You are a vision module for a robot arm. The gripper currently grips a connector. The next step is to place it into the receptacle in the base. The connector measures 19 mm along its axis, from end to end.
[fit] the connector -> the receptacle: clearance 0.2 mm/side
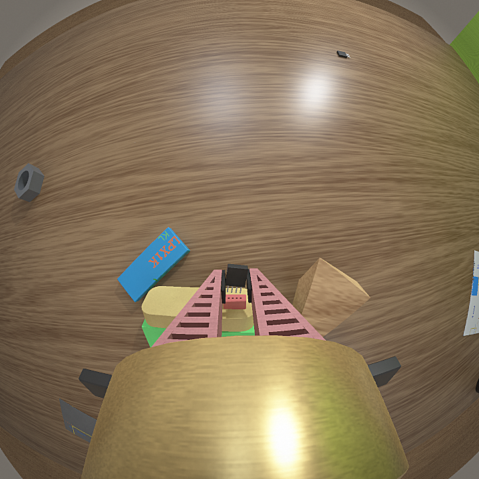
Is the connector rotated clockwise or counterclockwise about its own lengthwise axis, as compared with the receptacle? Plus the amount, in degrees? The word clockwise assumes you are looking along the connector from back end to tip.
Can't tell exactly from this view: somewhere between 19° clockwise and 9° counterclockwise. I'd look again from closer, or from another side.

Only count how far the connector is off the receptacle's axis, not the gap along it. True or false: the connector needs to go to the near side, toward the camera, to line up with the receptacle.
False

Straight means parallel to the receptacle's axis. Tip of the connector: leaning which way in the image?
Left
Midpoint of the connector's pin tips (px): (233, 292)
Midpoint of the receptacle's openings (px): (234, 298)
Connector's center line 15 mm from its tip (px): (237, 271)
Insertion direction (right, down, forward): [-0.01, 0.90, 0.43]
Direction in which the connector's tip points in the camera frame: [-0.14, 0.90, 0.42]
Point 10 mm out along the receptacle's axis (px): (234, 285)
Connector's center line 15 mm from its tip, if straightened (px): (233, 271)
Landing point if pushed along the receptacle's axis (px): (233, 305)
